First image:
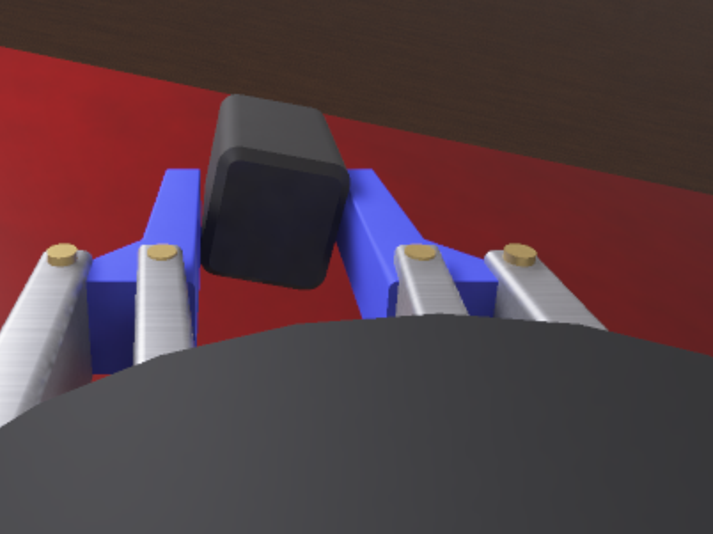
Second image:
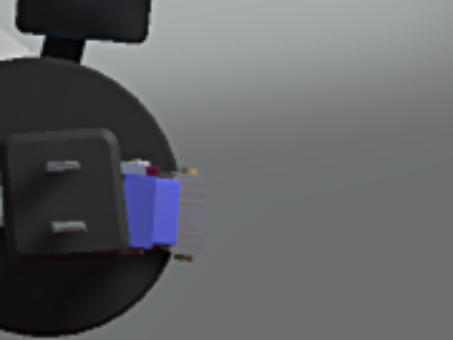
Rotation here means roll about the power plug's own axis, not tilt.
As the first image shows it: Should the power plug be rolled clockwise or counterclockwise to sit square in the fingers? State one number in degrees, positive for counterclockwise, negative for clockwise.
10
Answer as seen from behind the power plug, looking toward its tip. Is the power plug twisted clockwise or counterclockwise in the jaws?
clockwise
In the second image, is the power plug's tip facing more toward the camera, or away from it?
toward
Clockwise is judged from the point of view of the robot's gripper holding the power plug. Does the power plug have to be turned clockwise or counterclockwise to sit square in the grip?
counterclockwise
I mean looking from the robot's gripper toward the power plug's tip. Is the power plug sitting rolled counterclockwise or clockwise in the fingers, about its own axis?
clockwise
